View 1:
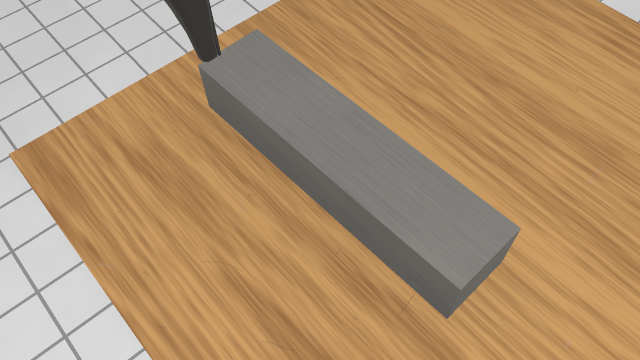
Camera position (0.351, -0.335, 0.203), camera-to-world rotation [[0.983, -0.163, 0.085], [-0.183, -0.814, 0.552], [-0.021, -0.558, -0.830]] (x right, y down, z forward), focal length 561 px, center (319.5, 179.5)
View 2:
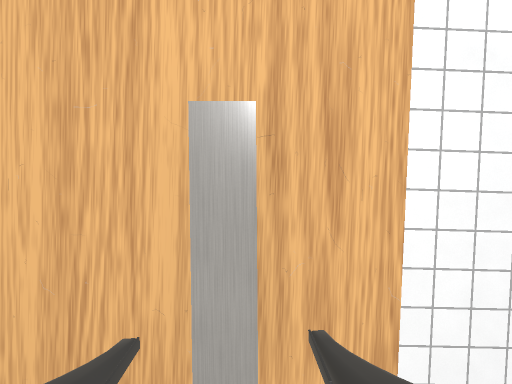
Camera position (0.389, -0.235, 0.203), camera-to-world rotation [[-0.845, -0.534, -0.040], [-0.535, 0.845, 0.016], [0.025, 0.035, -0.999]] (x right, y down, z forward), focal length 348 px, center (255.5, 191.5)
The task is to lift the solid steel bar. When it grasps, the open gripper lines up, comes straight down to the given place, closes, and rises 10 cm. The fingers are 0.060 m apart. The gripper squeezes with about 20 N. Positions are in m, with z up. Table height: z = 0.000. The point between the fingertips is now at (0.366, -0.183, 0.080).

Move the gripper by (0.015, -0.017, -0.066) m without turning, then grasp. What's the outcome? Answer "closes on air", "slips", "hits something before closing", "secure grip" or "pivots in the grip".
secure grip

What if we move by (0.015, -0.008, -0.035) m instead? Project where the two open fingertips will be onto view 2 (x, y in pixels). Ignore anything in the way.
(144, 273) and (276, 268)

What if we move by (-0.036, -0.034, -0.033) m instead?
(270, 286) and (401, 280)
